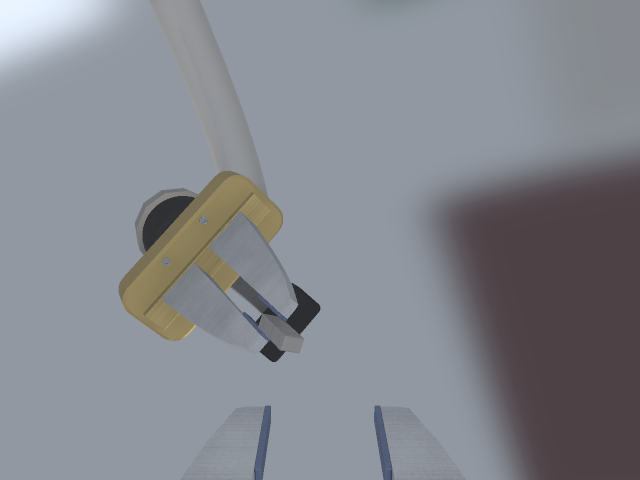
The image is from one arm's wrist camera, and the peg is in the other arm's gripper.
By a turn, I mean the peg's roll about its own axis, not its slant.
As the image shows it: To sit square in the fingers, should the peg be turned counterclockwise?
No
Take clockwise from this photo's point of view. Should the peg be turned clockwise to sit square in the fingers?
Yes
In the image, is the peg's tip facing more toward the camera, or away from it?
Toward
